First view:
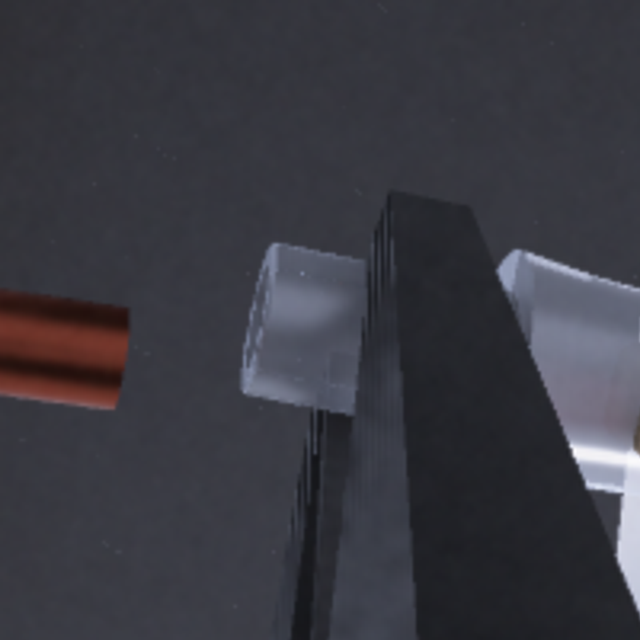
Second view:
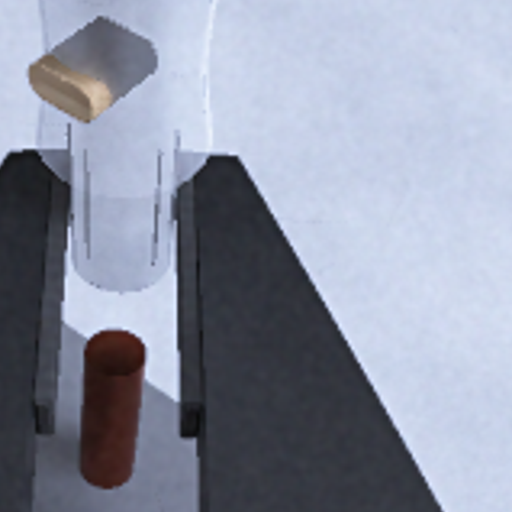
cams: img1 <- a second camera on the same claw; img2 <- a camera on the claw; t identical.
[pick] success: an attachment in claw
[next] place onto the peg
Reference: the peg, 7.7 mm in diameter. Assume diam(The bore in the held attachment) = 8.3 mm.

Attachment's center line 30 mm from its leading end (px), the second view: (125, 55)
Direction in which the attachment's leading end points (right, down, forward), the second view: [0.00, 0.70, 0.71]
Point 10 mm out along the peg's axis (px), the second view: (120, 295)
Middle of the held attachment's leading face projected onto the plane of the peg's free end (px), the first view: (123, 297)
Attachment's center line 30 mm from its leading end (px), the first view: (619, 389)
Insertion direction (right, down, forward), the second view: [-0.04, 0.77, 0.64]
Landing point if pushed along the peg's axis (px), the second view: (116, 314)
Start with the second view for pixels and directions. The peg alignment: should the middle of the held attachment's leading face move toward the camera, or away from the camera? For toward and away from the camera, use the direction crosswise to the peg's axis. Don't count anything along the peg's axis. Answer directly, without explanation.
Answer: Toward
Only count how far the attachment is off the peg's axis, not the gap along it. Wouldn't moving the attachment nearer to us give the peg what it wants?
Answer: Yes
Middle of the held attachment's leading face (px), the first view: (256, 317)
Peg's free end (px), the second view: (115, 352)
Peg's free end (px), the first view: (120, 358)
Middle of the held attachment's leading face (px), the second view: (121, 254)
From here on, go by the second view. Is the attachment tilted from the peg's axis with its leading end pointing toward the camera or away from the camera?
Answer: Away
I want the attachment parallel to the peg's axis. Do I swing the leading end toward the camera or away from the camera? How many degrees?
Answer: Toward, 5.6°
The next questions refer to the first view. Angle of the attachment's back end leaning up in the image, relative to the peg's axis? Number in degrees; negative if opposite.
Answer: -2.4
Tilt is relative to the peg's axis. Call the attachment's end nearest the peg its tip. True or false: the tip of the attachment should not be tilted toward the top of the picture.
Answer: True
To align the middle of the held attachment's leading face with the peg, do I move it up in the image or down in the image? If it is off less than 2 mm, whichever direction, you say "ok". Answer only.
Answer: Down
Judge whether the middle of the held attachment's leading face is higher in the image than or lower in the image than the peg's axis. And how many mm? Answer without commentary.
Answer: Higher, 4.6 mm
